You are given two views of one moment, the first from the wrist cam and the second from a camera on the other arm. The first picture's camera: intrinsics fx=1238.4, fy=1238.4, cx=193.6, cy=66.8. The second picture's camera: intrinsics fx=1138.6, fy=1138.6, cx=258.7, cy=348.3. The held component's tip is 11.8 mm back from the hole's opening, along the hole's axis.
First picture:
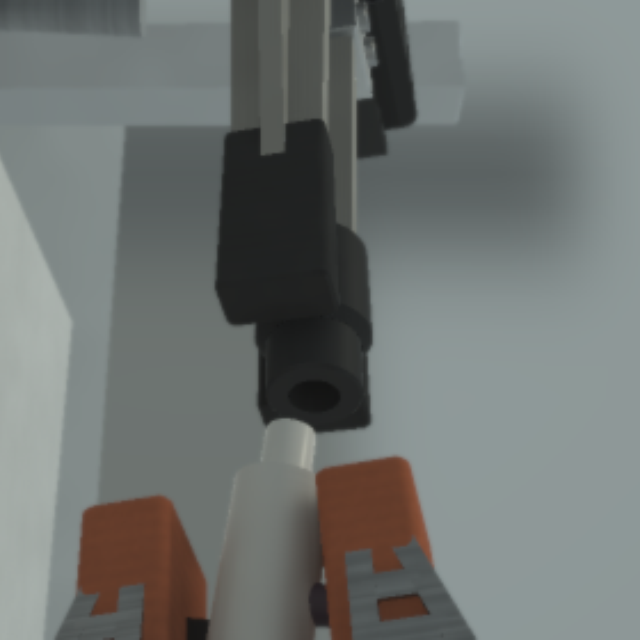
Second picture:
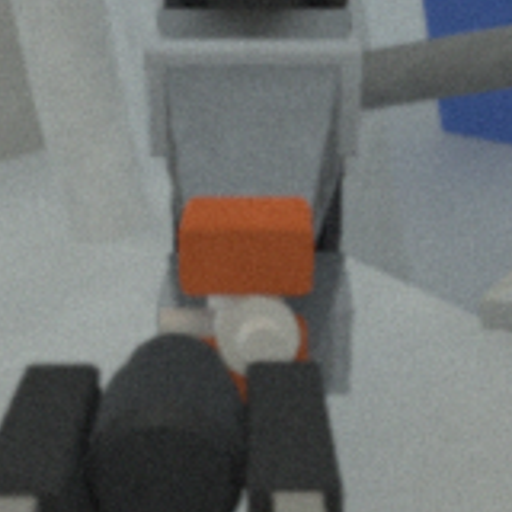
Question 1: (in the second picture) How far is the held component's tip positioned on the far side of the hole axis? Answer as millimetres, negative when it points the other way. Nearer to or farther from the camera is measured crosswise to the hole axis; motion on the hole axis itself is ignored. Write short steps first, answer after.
The second picture: tip at [263, 349], hole at [176, 382]
The first picture: tip at [291, 431], hole at [314, 396]
Let g be the gap along the axis, d the offset away from the second picture's camera, and s the offset to the right in the second picture
s ≈ 9.9 mm
In the second picture it looks 5.1 mm out along the axis: 0.39 g - 0.92 d + 0.09 s = 5.1
In the first picture it looks 3.7 mm out along the axis: 0.8 g + 0.13 d - 0.59 s = 3.7
Solving: g = 11.9 mm, d = 0.4 mm
Answer: +0.4
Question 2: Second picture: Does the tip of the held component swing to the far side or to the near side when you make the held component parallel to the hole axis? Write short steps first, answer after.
Tip at [263, 349]
30 mm back along its center line: [243, 304]
If it were straight, that would be at [258, 274]
The difference has a component of 29.9 px to the far side
At about 6.59 px/mm, that's 29.9 / 6.59 = 4.5 mm
Its back end leans asin(4.5 / 30) = 9° that way, so its tip points to the near side
Answer: far side
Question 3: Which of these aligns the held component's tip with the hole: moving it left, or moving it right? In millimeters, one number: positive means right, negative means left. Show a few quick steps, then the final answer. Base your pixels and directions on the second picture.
Tip at [263, 349], hole at [176, 382]
Gap along the axis ≈ 11.8 mm
Pushed straight in, it lands at [266, 387]
Its miss has a component of 90.1 px right
Scale that way ≈ 9.14 px/mm
Offset = 90.1 / 9.14 = 9.9 mm
Answer: -9.9
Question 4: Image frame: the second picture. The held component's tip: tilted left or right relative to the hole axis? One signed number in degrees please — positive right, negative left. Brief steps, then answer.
Tip at [263, 349]
30 mm back along its center line: [243, 304]
If it were straight, that would be at [258, 274]
The difference has a component of 13.7 px left
At about 6.92 px/mm, that's 13.7 / 6.92 = 2.0 mm
Its back end leans asin(2.0 / 30) = 4° that way, so its tip points right
Answer: +4
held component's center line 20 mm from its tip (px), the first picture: [264, 616]
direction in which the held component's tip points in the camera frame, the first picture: [0.19, -0.69, 0.70]
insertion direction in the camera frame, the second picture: [0.02, 0.36, -0.93]
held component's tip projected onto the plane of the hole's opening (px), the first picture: [291, 345]
